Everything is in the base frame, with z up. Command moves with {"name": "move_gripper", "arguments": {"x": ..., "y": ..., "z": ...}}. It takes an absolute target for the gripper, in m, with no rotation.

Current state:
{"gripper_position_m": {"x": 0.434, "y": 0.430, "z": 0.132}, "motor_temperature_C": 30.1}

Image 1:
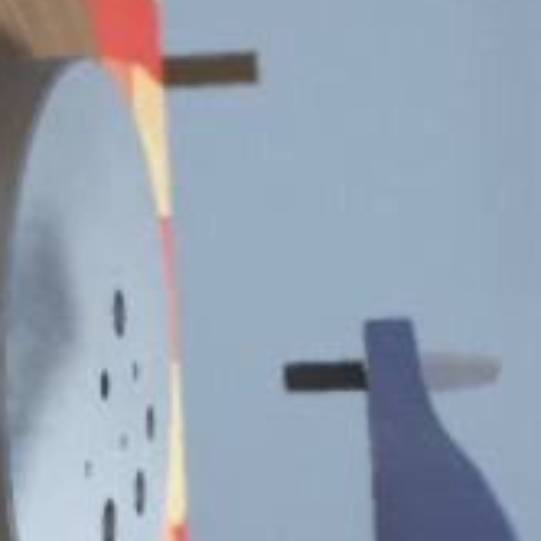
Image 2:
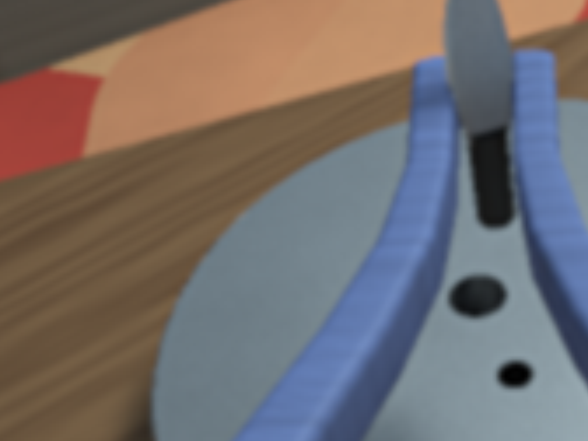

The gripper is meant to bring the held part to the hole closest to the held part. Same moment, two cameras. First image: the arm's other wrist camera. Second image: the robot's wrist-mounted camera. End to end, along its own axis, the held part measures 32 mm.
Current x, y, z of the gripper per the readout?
{"x": 0.434, "y": 0.430, "z": 0.132}
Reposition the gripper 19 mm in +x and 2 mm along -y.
{"name": "move_gripper", "arguments": {"x": 0.453, "y": 0.428, "z": 0.132}}
